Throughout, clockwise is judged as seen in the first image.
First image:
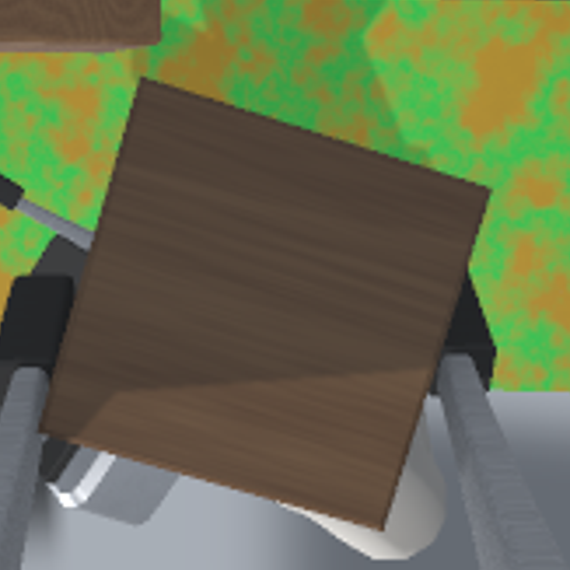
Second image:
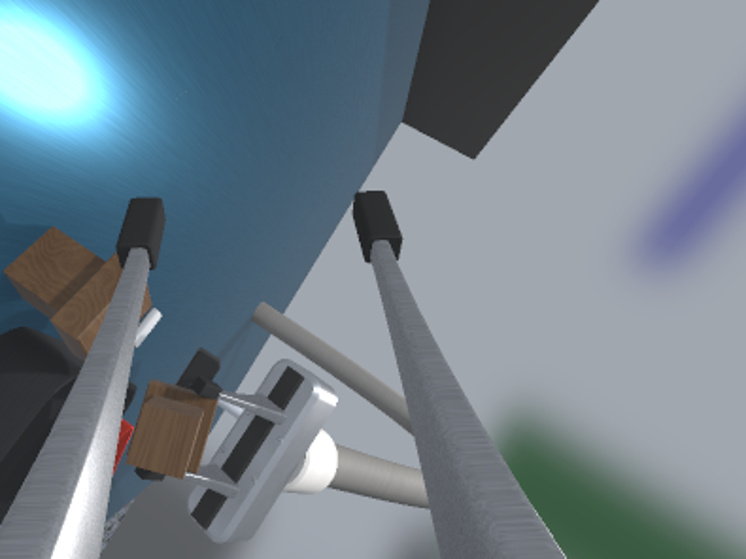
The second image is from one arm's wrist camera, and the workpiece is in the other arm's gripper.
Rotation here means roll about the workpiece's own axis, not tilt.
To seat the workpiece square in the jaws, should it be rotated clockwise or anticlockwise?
Anticlockwise
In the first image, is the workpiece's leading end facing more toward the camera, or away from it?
Away
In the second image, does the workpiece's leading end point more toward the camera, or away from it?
Toward
